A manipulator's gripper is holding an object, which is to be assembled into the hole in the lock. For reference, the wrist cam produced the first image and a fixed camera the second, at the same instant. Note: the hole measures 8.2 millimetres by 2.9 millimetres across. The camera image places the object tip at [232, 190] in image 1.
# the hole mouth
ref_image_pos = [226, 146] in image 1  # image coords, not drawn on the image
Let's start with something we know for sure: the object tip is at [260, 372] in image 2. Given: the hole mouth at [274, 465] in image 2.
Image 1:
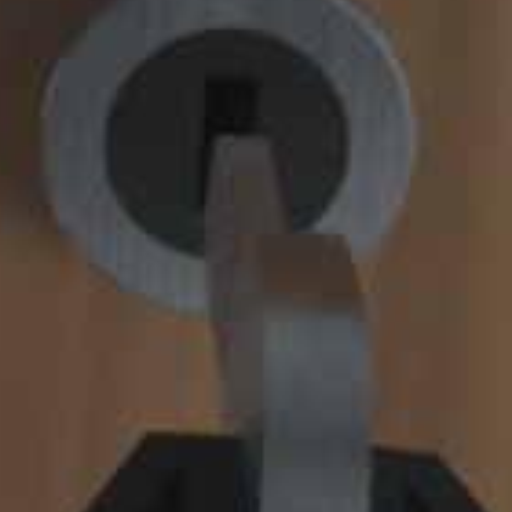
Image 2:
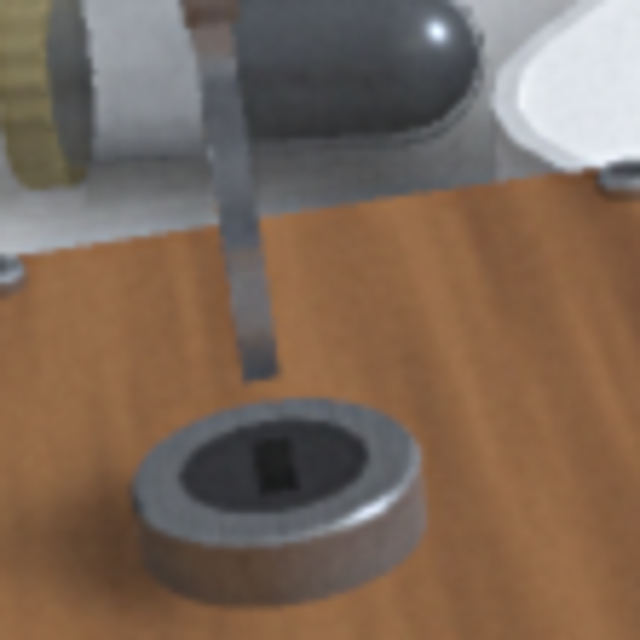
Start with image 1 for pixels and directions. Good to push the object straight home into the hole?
Yes. It's lined up and straight, so slide it straight in.
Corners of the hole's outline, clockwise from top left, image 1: [207, 75], [258, 78], [245, 215], [194, 212]
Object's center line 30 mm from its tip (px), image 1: [266, 420]
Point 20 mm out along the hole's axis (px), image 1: [243, 274]
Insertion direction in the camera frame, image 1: [0.05, -0.30, 0.95]
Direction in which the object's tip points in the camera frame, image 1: [0.04, -0.29, 0.96]
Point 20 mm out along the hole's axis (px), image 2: [238, 222]
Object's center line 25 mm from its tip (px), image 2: [214, 54]
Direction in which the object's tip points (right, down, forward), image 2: [0.08, 0.89, 0.45]
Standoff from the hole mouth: 7.8 mm
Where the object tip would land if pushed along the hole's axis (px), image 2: [274, 465]
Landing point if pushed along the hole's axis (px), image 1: [226, 144]

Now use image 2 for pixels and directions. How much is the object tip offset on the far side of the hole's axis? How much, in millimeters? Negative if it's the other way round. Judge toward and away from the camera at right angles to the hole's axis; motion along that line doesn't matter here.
+0.1
